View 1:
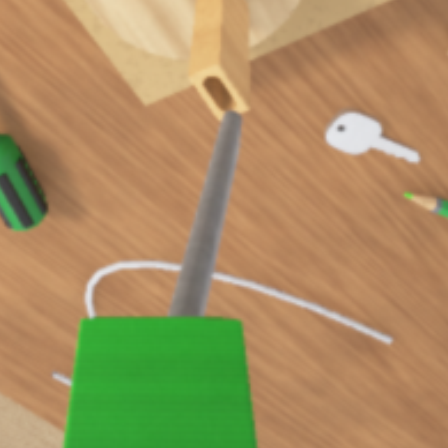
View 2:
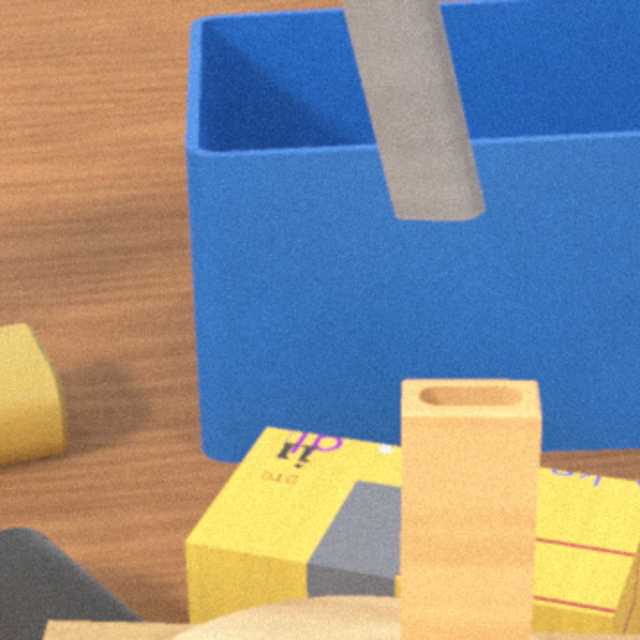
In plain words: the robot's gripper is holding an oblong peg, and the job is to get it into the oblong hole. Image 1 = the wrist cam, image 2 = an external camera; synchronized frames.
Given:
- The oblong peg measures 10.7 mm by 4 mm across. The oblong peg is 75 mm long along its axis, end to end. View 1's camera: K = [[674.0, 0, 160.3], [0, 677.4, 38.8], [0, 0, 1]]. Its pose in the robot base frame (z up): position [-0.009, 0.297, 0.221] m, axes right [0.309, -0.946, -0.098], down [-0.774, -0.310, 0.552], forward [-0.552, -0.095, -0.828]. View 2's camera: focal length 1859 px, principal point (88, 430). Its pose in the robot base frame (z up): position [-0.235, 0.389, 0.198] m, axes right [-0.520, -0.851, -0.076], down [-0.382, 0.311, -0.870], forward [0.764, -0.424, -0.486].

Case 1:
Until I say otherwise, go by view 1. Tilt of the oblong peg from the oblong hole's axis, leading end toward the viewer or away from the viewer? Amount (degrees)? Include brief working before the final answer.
Leading end at (230, 133)
30 mm back along its center line: (208, 228)
If it were straight, that would be at (228, 257)
The difference has a component of 24.4 px toward the viewer
At about 4.17 px/mm, that's 24.4 / 4.17 = 5.9 mm
Its rear end leans asin(5.9 / 30) = 11° that way, so its leading end points away from the viewer
So: Away, 11°
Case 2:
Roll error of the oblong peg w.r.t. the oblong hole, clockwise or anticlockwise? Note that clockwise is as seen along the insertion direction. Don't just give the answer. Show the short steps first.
Across its leading end, its midline runs from (221, 132) to (240, 135)
Matched to the oblong hole, that would run from (222, 137) to (239, 130)
So it's rolled about 33° clockwise
So: Clockwise
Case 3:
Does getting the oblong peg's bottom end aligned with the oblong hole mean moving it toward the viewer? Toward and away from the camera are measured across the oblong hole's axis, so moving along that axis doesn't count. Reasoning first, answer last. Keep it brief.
View 1: leading end at (230, 133), oblong hole at (219, 94)
View 2: leading end at (439, 211), oblong hole at (470, 395)
Let g be the gap along the axis, d the offset away from view 1's camera, and s the offset to the right in view 1
s ≈ 2.6 mm
In view 1 it looks 7.7 mm out along the axis: 0.62 g + 0.79 d - 0.01 s = 7.7
In view 2 it looks 19.7 mm out along the axis: 0.88 g - 0.22 d + 0.42 s = 19.7
Solving: g = 19.7 mm, d = -5.7 mm
So: No
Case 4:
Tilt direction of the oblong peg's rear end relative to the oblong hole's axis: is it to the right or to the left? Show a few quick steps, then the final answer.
Leading end at (230, 133)
30 mm back along its center line: (208, 228)
If it were straight, that would be at (228, 257)
The difference has a component of 21.4 px to the left
At about 6.25 px/mm, that's 21.4 / 6.25 = 3.4 mm
Its rear end leans asin(3.4 / 30) = 7° that way, so its leading end points to the right
So: Left
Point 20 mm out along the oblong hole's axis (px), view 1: (217, 155)
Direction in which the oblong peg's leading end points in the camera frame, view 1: [0.21, -0.37, 0.90]
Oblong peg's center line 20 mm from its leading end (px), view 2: (397, 36)
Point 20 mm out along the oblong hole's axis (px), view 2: (475, 228)
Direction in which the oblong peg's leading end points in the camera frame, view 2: [0.30, 0.85, 0.44]
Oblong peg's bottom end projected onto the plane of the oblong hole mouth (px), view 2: (437, 374)
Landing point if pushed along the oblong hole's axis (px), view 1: (231, 74)
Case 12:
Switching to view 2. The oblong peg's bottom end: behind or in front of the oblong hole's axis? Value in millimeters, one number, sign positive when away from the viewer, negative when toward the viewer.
+5.0
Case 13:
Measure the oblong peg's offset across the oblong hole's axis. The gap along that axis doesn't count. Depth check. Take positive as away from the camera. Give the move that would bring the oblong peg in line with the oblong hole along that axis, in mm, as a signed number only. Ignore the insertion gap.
-5.0
